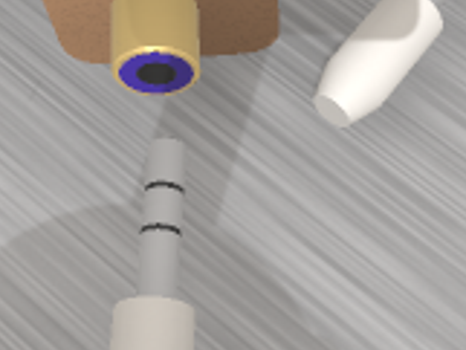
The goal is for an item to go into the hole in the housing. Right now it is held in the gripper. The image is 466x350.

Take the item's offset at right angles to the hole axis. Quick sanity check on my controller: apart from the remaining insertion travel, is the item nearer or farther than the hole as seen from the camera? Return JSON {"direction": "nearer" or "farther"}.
{"direction": "farther"}
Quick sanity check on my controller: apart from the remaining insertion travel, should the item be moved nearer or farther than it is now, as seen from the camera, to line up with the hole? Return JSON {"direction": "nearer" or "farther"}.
{"direction": "nearer"}
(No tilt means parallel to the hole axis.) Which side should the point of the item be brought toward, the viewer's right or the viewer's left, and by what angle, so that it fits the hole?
The viewer's left, 5°
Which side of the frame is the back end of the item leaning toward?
Left
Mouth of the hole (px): (156, 73)
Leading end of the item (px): (168, 142)
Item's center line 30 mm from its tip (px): (154, 310)
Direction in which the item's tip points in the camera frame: [0.00, -0.91, 0.41]
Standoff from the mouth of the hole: 12 mm
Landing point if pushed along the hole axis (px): (166, 82)
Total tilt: 5°
